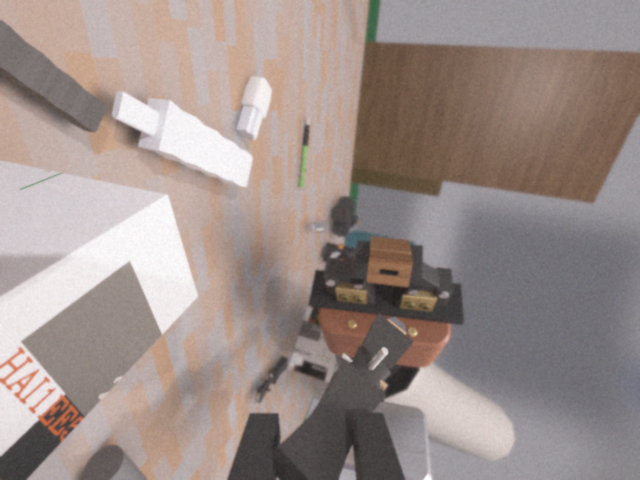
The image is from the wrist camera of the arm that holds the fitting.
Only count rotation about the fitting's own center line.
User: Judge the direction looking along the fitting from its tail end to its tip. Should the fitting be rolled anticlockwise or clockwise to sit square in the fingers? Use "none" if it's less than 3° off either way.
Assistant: Anticlockwise
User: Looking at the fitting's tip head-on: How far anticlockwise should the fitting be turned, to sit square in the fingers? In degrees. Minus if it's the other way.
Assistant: -28
